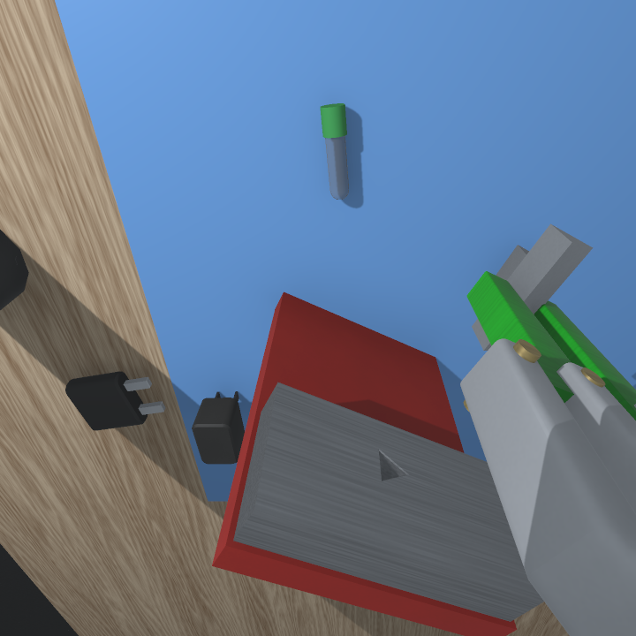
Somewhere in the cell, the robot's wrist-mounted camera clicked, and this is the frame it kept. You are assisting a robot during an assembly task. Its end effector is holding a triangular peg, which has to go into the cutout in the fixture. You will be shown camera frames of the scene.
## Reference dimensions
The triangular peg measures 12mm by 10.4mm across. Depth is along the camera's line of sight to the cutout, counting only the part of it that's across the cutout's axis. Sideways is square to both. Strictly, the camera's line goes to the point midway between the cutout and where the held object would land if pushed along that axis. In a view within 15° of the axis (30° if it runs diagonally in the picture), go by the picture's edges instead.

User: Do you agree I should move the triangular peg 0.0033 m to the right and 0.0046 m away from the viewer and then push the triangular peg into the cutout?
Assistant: No. That move goes the wrong way. Move the triangular peg 0.0033 m to the right and 0.0046 m toward the viewer. Then guide it straight in.
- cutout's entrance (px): (389, 467)
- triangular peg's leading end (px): (487, 341)
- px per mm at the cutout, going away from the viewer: 1.9
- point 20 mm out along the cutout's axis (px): (421, 433)
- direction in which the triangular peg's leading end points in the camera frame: [-0.40, 0.76, 0.51]
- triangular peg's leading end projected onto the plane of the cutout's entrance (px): (388, 454)
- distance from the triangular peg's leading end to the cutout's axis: 0.0056 m
